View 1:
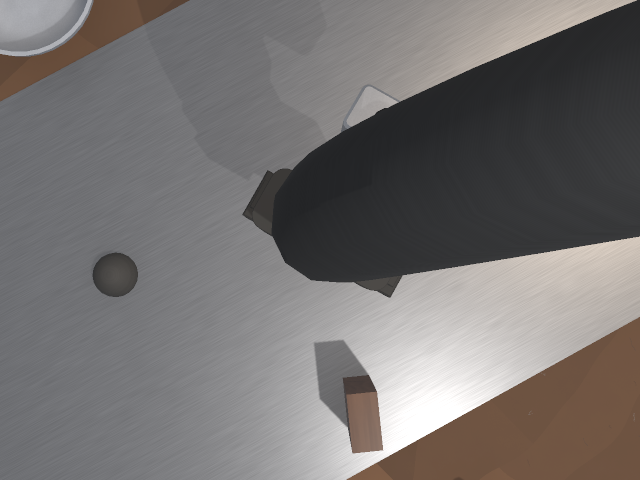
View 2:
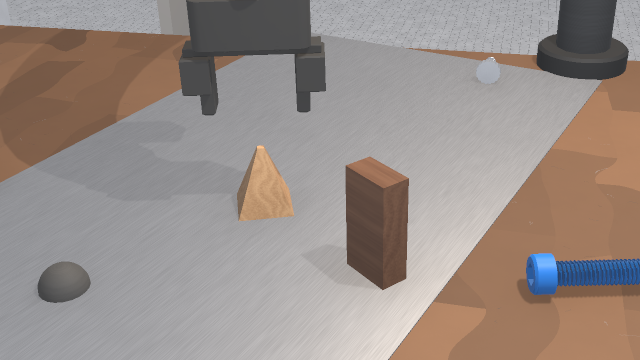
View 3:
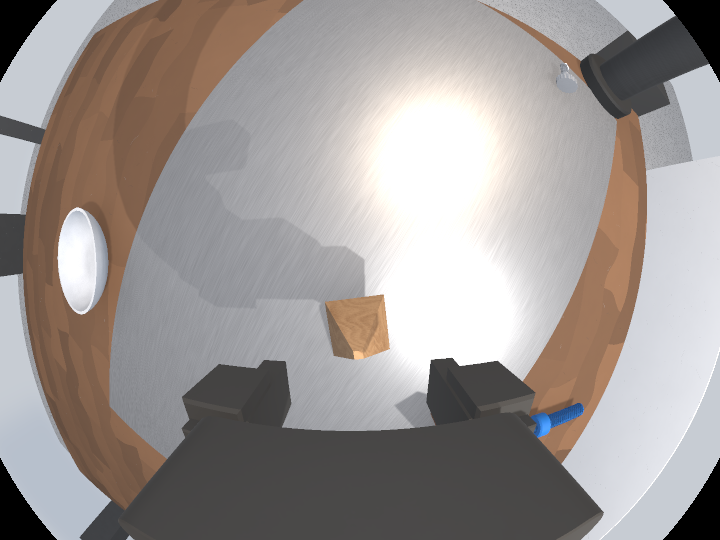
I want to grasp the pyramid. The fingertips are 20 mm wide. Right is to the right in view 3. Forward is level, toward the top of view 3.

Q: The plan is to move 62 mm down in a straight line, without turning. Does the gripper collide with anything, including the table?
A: No
